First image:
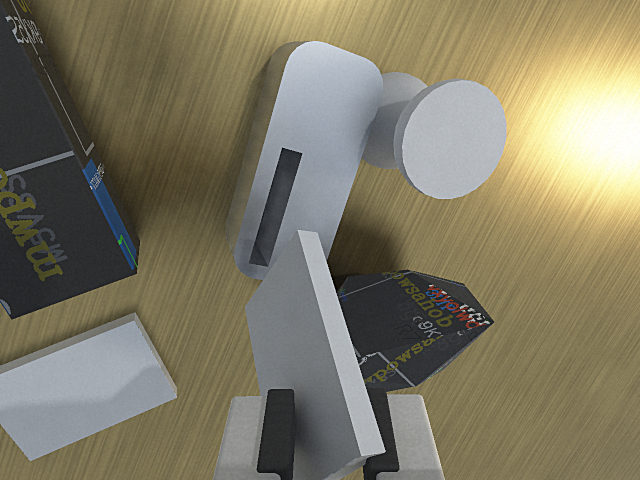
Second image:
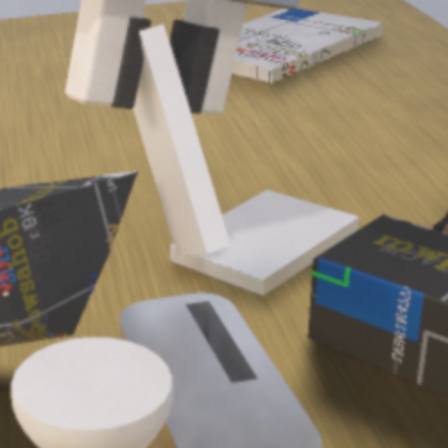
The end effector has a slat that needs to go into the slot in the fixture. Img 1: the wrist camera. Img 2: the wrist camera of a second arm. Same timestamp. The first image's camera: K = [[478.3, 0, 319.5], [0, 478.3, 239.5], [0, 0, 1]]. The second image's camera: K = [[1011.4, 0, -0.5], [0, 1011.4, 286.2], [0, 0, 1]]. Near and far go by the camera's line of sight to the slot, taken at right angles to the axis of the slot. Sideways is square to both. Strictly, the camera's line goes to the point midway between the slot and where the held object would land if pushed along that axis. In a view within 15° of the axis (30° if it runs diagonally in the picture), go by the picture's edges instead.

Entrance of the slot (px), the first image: [274, 209]
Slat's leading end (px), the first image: [278, 272]
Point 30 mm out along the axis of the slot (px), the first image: [298, 243]
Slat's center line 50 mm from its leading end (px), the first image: [318, 444]
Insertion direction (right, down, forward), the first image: [-0.30, -0.36, 0.89]
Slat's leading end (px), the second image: [202, 252]
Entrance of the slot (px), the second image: [219, 339]
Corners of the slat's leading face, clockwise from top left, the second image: [178, 257], [198, 251], [231, 246], [207, 254]
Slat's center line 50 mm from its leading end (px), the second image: [148, 75]
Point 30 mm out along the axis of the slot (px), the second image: [221, 239]
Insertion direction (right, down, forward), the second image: [0.09, 0.87, 0.49]
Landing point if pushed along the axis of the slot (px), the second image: [202, 314]
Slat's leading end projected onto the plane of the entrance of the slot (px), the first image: [265, 247]

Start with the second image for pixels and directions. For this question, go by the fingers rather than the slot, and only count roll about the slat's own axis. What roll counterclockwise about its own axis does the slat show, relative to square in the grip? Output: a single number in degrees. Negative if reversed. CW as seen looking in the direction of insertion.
-29

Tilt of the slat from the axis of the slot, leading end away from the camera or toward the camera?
Toward

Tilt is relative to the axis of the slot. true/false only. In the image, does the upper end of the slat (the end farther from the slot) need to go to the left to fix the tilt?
false

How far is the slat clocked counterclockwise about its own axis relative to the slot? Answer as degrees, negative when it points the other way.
-1

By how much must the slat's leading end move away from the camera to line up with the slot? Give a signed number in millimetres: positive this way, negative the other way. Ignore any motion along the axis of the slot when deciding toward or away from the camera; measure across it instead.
-12.6

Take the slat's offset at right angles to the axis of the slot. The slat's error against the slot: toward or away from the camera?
Away

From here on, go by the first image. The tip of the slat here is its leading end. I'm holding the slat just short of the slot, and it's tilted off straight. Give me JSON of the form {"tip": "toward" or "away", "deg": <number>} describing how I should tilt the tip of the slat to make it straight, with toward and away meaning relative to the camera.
{"tip": "away", "deg": 28}

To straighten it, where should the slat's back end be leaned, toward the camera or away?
It should be leaned toward the camera.
